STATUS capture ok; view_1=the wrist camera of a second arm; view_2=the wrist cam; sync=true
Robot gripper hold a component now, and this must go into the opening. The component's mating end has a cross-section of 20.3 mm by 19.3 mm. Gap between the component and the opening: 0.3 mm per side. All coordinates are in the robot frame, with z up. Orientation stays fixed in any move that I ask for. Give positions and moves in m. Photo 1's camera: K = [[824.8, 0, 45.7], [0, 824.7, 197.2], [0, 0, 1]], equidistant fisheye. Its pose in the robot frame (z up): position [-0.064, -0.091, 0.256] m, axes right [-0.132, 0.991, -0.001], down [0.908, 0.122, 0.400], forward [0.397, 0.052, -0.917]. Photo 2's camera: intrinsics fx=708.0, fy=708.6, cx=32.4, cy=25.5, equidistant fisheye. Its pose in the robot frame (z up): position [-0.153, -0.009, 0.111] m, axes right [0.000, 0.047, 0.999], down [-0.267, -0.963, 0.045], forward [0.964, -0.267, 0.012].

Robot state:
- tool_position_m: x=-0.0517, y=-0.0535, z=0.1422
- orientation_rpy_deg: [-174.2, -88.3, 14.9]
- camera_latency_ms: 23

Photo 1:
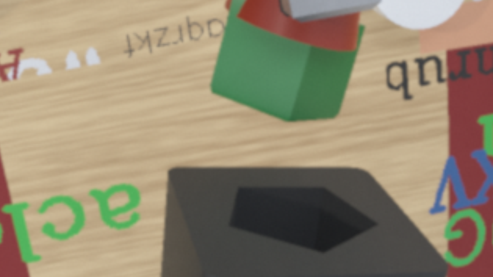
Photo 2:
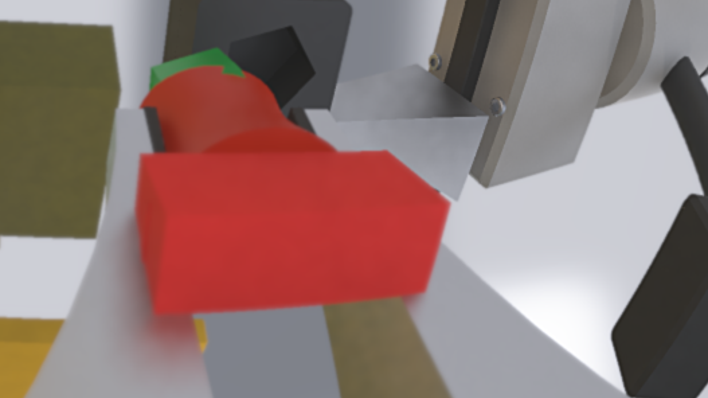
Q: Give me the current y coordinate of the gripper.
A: -0.0535
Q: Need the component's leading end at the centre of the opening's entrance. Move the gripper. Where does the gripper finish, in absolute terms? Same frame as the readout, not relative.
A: x=-0.0414, y=-0.0513, z=0.1597
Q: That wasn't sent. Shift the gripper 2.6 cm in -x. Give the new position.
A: x=-0.0777, y=-0.0535, z=0.1422
